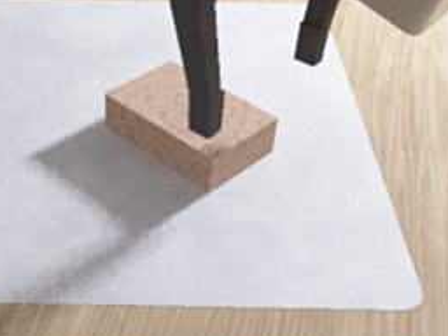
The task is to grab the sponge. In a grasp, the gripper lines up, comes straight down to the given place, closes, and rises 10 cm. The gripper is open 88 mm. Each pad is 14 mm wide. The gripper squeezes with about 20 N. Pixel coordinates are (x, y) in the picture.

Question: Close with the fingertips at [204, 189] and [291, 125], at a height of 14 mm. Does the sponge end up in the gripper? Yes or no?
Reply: Yes
